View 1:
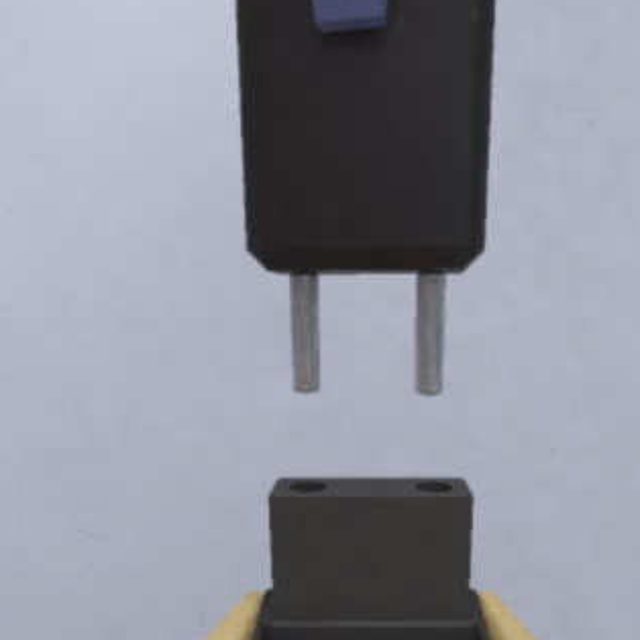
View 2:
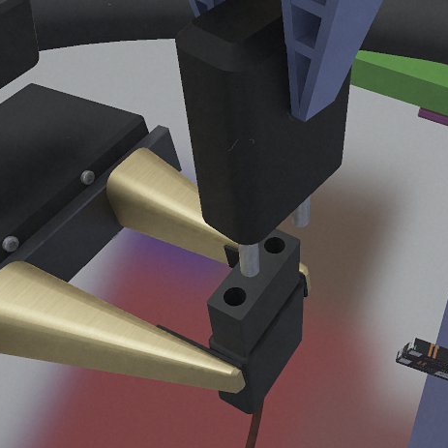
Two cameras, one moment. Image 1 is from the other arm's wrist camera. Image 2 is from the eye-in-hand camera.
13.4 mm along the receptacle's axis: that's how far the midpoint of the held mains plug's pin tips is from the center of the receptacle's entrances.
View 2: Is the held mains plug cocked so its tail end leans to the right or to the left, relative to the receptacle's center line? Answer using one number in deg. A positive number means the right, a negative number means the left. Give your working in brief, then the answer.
Tip at (276, 245)
50 mm back along its center line: (273, 68)
If it were straight, that would be at (272, 67)
The difference has a component of 1.4 px to the right
At about 5.69 px/mm, that's 1.4 / 5.69 = 0.2 mm
Its tail end leans asin(0.2 / 50) = 0° that way
Answer: 0

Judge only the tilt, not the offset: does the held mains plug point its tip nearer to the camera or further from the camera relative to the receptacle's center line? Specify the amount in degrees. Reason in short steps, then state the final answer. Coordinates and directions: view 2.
Tip at (276, 245)
50 mm back along its center line: (273, 68)
If it were straight, that would be at (272, 67)
The difference has a component of 0.9 px nearer to the camera
At about 3.36 px/mm, that's 0.9 / 3.36 = 0.3 mm
Its tail end leans asin(0.3 / 50) = 0° that way
Answer: 0°

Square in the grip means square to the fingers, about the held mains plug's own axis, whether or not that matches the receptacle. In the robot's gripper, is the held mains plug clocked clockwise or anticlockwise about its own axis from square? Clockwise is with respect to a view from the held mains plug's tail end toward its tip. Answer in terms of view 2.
anticlockwise

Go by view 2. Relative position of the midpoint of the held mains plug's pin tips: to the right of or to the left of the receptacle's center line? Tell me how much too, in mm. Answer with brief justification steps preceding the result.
Tip at (276, 245), receptacle at (255, 270)
Gap along the axis ≈ 13.4 mm
Pushed straight in, it lands at (276, 277)
Its miss has a component of 20.8 px to the right
Scale that way ≈ 3.89 px/mm
Offset = 20.8 / 3.89 = 5.3 mm
Answer: right, 5.3 mm

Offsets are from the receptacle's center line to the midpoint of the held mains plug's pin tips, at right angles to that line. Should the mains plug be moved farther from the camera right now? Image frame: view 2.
Yes

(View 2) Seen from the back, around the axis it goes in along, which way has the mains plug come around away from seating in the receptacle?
Clockwise

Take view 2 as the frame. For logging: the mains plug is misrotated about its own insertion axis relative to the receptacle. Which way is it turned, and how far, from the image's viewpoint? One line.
clockwise 8 degrees
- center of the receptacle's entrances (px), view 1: (370, 487)
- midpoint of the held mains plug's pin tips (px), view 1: (366, 392)
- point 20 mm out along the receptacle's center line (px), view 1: (370, 351)
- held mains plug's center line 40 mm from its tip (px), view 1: (366, 105)
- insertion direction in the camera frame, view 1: [0.00, 0.97, 0.24]
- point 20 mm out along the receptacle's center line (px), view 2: (252, 219)
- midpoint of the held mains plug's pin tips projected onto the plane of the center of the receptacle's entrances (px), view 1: (366, 476)

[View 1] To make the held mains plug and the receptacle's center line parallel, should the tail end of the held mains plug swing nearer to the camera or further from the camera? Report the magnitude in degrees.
0°

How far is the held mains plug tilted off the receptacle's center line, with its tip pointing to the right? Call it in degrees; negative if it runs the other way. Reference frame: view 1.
0
